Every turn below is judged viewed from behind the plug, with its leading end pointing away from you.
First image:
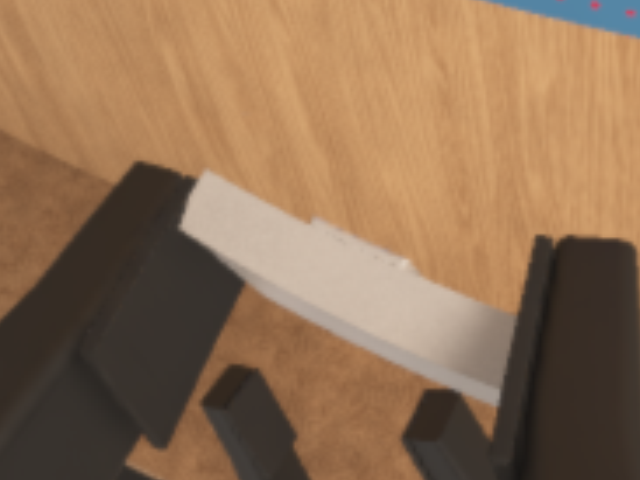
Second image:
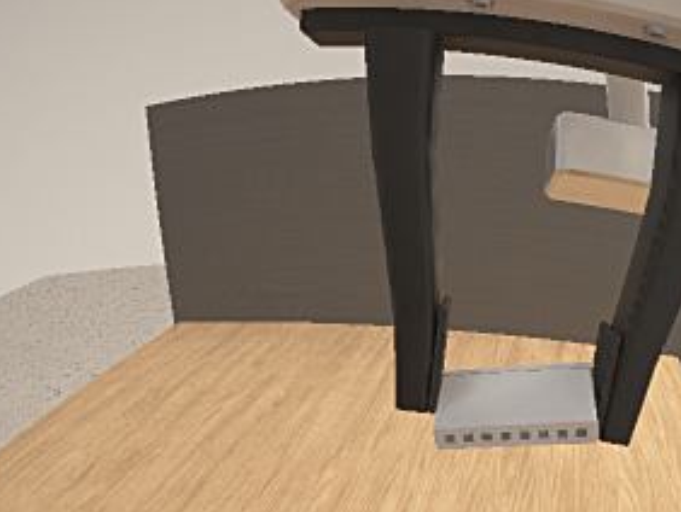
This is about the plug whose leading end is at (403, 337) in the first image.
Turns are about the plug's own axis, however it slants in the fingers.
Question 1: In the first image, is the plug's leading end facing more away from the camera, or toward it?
Away
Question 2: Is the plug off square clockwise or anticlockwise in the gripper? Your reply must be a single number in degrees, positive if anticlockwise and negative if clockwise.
-15
